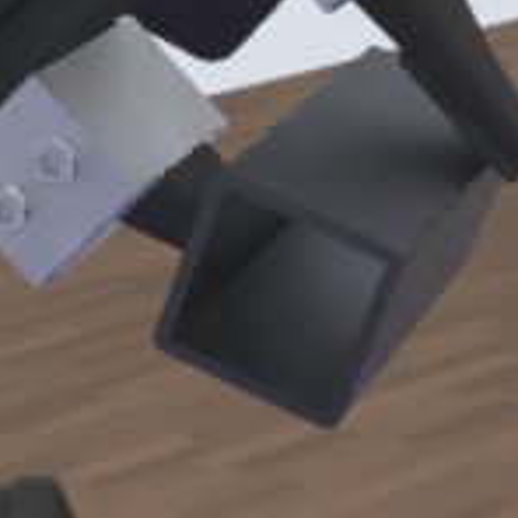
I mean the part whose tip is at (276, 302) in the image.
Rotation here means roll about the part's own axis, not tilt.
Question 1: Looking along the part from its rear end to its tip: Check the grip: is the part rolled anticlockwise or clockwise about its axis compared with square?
clockwise
